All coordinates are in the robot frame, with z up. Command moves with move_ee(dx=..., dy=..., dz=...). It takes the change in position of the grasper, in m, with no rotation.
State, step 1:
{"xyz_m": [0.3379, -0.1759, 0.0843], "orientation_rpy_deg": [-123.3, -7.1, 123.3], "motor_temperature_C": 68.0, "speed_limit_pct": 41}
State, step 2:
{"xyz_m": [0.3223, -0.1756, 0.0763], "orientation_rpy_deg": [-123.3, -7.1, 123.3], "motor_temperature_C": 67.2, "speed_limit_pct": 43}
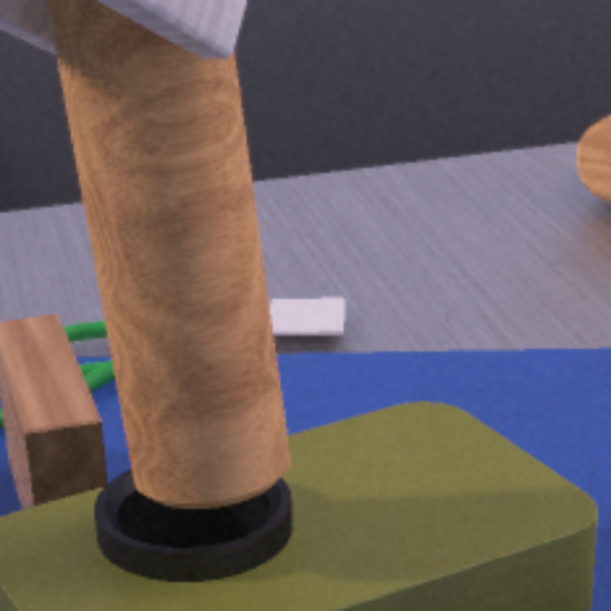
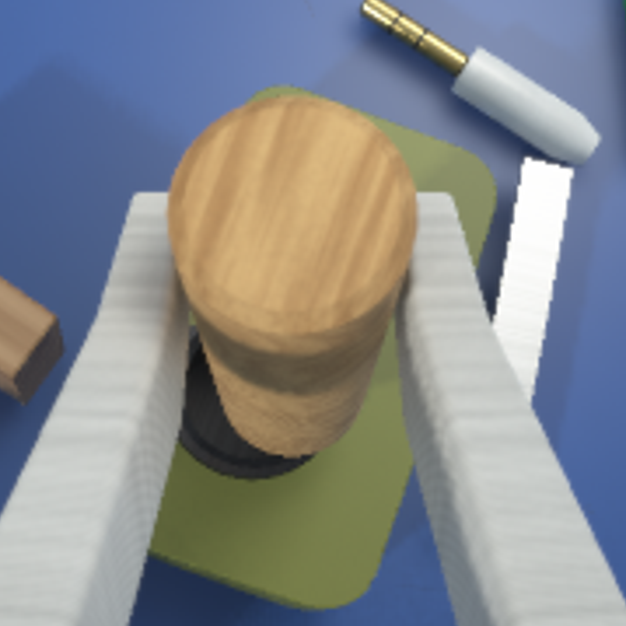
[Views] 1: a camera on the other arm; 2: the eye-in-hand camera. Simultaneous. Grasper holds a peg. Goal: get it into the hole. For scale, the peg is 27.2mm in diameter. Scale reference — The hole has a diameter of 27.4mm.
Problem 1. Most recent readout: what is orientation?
[-123.3, -7.1, 123.3]
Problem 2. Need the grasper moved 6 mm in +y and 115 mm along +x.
move_ee(dx=0.1150, dy=0.0060, dz=0.0000)
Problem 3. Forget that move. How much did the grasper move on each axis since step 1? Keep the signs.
[-0.0156, 0.0003, -0.0080]
